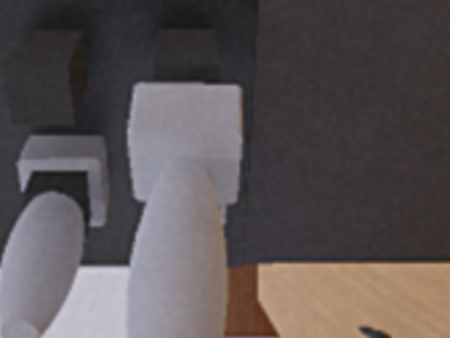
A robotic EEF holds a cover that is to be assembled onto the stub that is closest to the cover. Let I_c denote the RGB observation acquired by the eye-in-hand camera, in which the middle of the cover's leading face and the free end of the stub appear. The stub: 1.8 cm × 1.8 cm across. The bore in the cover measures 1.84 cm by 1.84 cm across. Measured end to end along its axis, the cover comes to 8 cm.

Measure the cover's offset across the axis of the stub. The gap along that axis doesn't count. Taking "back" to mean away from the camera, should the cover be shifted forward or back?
forward

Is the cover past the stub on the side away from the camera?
Yes

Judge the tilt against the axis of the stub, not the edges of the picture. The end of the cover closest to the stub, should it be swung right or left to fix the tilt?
It should be swung left.

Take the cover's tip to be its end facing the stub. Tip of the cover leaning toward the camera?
Yes
